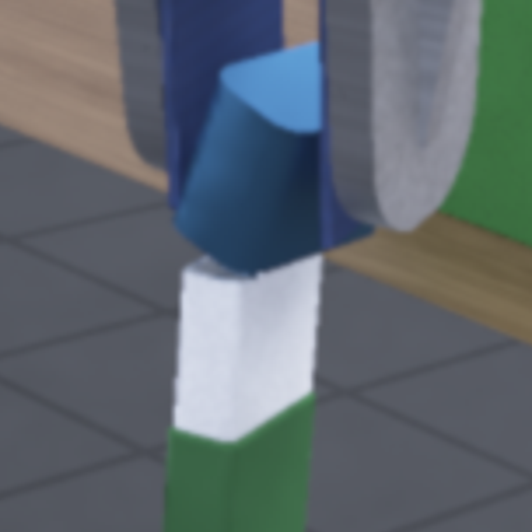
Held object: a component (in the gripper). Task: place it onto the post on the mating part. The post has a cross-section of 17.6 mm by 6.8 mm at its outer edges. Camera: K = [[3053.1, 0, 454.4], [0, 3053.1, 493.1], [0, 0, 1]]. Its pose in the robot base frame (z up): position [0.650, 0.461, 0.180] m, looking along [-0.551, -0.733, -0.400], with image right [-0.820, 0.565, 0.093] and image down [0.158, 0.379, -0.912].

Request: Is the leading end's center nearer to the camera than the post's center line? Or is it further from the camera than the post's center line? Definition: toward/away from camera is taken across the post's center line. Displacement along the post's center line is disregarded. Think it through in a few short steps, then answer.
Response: Leading end at (274, 226), post at (254, 254)
Gap along the axis ≈ 3.8 mm
Pushed straight on, it lands at (272, 263)
Its miss has a component of 7.4 px nearer to the camera
Scale that way ≈ 3.43 px/mm
Offset = 7.4 / 3.43 = 2.2 mm
Answer: nearer

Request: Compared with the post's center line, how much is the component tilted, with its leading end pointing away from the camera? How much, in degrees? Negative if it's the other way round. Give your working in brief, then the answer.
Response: If it were straight, the component would be seen about 71° from end-on
It's seen about 59° from end-on
Its tail end leans 71 - 59 = 12° nearer to the camera, so its leading end points further from the camera
Answer: 12

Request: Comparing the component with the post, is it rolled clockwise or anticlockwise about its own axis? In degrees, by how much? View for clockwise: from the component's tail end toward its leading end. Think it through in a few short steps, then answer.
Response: Across its leading end, its midline runs from (234, 194) to (315, 258)
Matched to the post, that would run from (227, 197) to (322, 254)
So it's rolled about 13° clockwise
Answer: clockwise, 13 degrees

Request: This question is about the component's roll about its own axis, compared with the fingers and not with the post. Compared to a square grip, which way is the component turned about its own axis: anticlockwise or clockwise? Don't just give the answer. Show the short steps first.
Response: Across its leading end, its midline runs from (234, 194) to (315, 258)
Square in the fingers, that would run from (227, 197) to (322, 254)
So it's rolled about 11° clockwise
Answer: clockwise

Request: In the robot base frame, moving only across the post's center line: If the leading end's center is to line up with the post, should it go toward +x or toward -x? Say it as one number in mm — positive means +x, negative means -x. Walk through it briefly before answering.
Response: Move to the right ≈ -1.7 mm, along [-0.84, 0.54, 0.00]
Move further from the camera ≈ 2.2 mm, along [-0.54, -0.84, 0.00]
x: -1.7 × -0.84 + 2.2 × -0.54 = 0.2 mm
Answer: 0.2

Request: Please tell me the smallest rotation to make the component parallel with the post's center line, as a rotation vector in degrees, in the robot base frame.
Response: [18, 5, 0]

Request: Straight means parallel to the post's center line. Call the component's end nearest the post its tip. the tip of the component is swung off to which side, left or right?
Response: left

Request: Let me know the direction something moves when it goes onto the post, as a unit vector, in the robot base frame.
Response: [0.00, 0.00, -1.00]

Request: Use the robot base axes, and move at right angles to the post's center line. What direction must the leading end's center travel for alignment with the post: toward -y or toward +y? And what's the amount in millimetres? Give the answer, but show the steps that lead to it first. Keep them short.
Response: Move to the right ≈ -1.7 mm, along [-0.84, 0.54, 0.00]
Move further from the camera ≈ 2.2 mm, along [-0.54, -0.84, 0.00]
y: -1.7 × 0.54 + 2.2 × -0.84 = -2.8 mm
Answer: -y, 2.8 mm
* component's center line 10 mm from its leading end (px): (305, 140)
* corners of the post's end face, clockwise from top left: (180, 270), (266, 224), (326, 238), (242, 286)
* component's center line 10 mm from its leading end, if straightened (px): (282, 126)
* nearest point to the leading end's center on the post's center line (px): (257, 217)
